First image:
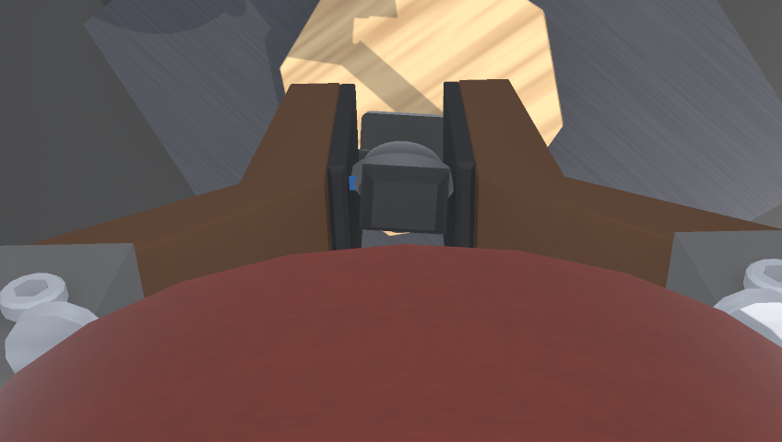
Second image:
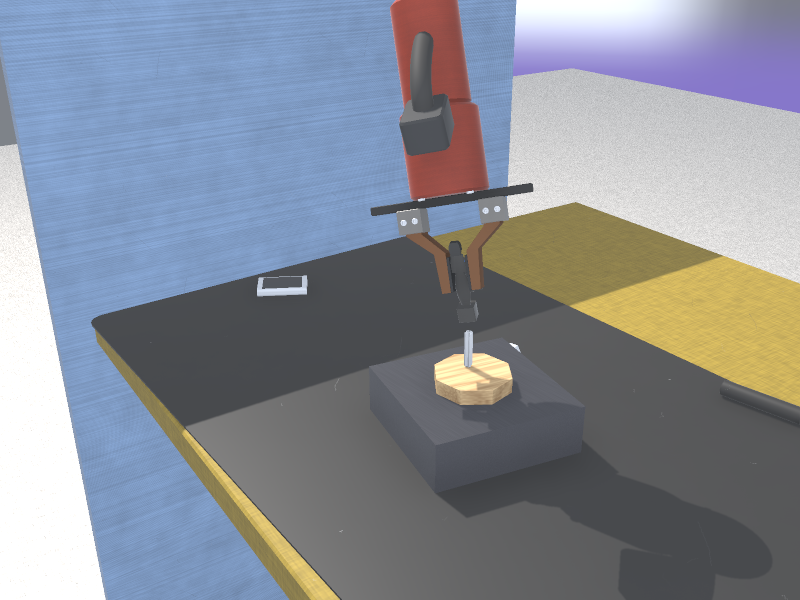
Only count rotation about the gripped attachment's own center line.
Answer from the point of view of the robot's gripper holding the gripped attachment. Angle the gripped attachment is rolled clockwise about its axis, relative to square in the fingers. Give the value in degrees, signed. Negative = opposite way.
5
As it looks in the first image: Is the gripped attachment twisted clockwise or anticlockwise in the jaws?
clockwise
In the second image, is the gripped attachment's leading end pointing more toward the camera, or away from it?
away
